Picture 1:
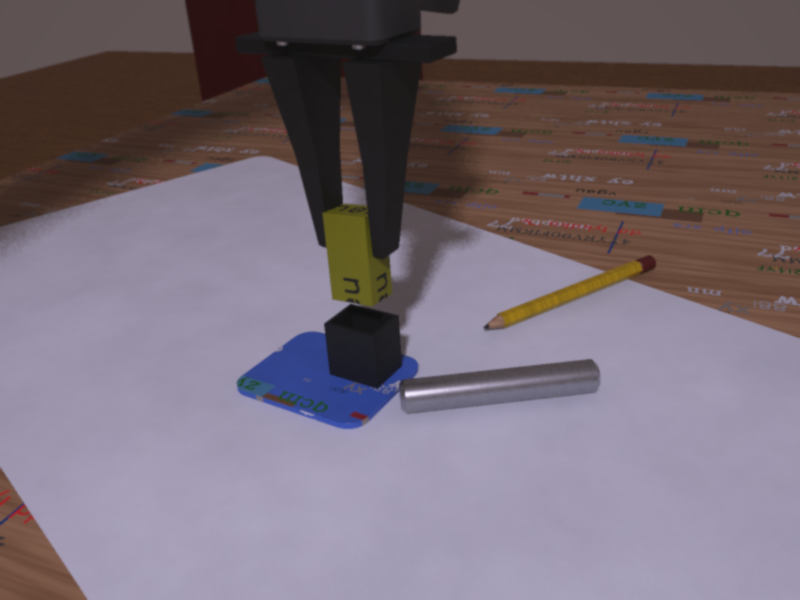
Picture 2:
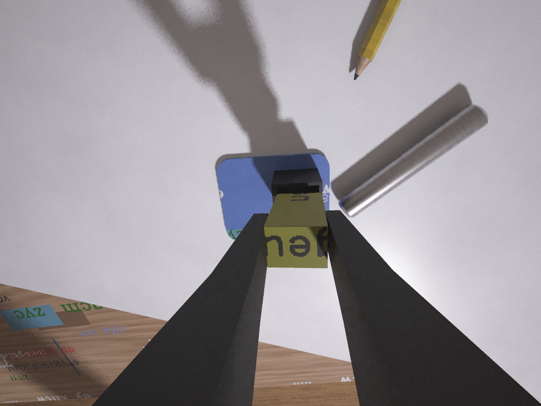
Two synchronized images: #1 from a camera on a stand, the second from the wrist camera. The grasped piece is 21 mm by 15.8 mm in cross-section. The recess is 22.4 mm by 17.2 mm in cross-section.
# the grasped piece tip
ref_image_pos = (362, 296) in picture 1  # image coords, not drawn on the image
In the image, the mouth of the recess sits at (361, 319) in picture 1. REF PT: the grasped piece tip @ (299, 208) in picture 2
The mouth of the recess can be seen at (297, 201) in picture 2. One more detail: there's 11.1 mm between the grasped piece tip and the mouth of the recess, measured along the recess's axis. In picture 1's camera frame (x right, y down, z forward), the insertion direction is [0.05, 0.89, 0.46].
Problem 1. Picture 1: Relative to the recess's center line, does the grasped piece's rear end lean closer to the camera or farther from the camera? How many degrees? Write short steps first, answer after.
Tip at (362, 296)
30 mm back along its center line: (356, 230)
If it were straight, that would be at (356, 232)
The difference has a component of 2.6 px farther from the camera
At about 0.91 px/mm, that's 2.6 / 0.91 = 2.9 mm
Its rear end leans asin(2.9 / 30) = 6° that way, so its tip points closer to the camera
Final answer: Farther, 6°

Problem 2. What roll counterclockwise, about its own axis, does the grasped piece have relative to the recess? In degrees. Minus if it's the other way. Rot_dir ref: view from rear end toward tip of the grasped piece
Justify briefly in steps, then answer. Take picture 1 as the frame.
Across its tip, its midline runs from (342, 293) to (382, 300)
Matched to the recess, that would run from (342, 293) to (382, 300)
So it's rolled about 0°
Final answer: 0

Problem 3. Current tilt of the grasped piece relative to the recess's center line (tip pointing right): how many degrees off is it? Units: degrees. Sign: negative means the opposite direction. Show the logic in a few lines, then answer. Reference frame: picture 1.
Tip at (362, 296)
30 mm back along its center line: (356, 230)
If it were straight, that would be at (356, 232)
The difference has a component of 0.5 px left
At about 2.4 px/mm, that's 0.5 / 2.4 = 0.2 mm
Its rear end leans asin(0.2 / 30) = 0° that way
Final answer: 0

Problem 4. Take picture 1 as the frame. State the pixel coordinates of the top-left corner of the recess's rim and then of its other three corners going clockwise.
(329, 322), (351, 306), (393, 316), (372, 333)

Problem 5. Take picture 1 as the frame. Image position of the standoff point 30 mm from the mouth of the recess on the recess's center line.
(356, 257)

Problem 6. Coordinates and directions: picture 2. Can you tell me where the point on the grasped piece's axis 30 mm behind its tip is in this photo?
(297, 236)

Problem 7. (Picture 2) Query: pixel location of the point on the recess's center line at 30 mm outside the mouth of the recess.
(299, 229)

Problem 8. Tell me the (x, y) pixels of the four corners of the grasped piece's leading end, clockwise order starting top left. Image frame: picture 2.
(277, 193), (321, 192), (322, 223), (279, 224)

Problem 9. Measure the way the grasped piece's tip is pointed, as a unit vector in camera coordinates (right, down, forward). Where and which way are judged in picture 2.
[0.14, -0.32, 0.94]

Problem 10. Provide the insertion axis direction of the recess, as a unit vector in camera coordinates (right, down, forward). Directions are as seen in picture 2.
[0.07, -0.39, 0.92]

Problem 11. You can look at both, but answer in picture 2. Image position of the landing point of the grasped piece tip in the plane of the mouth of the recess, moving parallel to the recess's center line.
(299, 200)

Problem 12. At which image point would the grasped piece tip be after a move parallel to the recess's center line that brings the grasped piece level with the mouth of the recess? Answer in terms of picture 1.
(364, 319)

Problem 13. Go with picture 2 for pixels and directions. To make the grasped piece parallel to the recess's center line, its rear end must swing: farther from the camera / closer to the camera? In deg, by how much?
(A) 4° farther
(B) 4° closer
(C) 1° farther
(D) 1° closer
A
